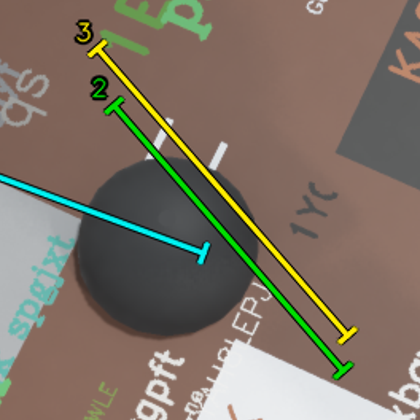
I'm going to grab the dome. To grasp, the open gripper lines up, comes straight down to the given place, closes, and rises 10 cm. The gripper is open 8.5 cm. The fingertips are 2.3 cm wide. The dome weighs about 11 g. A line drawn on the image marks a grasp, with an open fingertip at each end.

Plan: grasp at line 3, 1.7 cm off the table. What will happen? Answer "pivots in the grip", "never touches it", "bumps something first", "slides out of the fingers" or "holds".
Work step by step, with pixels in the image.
Open fingertips: (97, 48) and (347, 335)
Way in: clear.
The fingers overlap it by 0.4 cm from their tips.
They meet a corner or a slope.
That's too steep for friction to hold.
Answer: slides out of the fingers
